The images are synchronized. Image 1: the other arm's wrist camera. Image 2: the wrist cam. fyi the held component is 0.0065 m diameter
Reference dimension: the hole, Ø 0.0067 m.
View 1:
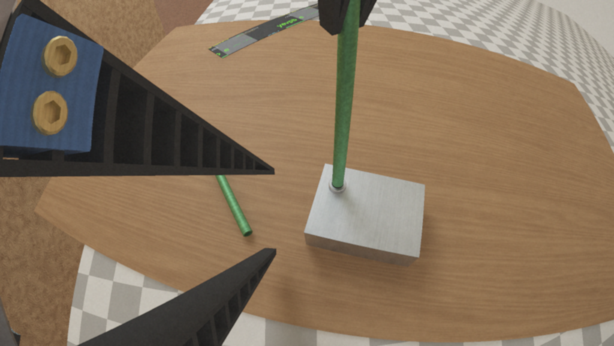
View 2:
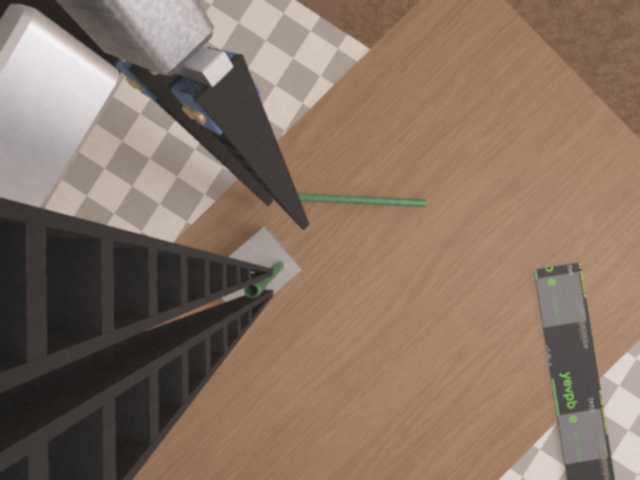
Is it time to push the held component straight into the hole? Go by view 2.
Yes. It's lined up and straight, so slide it straight in.
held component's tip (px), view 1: (337, 182)
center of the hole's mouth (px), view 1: (337, 183)
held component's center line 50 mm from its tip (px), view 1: (343, 115)
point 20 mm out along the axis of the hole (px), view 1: (339, 162)
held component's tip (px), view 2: (279, 266)
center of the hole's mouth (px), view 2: (279, 265)
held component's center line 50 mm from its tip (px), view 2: (271, 273)
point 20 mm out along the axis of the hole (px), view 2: (276, 268)
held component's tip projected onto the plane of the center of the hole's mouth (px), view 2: (279, 265)
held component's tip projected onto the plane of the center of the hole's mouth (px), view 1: (337, 183)
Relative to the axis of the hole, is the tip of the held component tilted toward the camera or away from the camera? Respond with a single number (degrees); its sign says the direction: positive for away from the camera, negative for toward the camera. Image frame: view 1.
0
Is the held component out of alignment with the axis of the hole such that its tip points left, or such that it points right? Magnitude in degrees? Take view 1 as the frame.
0°
